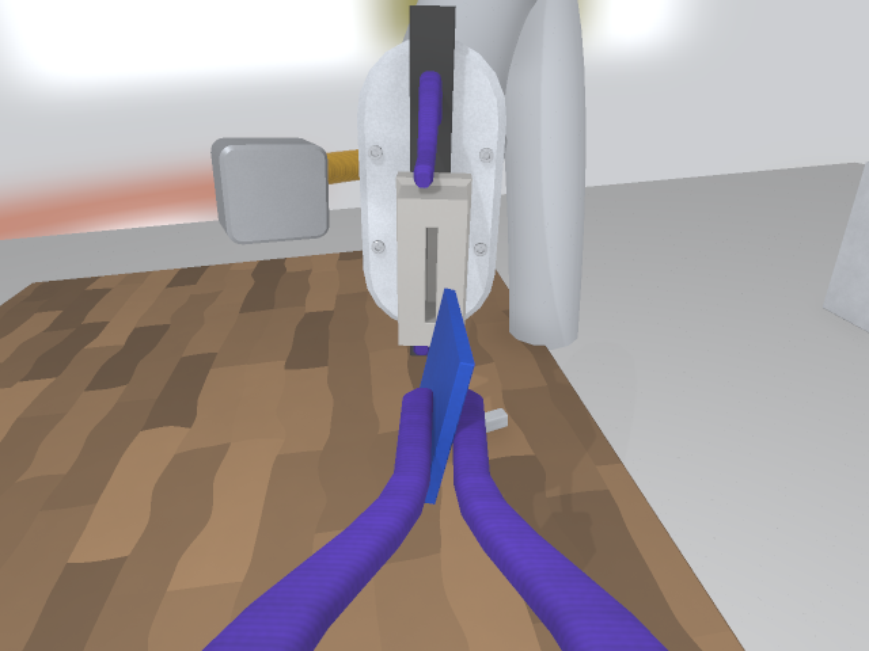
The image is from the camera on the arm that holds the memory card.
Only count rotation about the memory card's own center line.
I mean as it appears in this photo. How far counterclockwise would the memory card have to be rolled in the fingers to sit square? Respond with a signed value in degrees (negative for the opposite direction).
13
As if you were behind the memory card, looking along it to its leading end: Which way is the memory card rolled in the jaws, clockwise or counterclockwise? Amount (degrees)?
Clockwise, 13°
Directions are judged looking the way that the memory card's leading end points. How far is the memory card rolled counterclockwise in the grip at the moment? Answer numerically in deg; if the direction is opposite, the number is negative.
-13
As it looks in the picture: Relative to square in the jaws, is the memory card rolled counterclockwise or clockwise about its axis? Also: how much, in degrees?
Clockwise, 13°
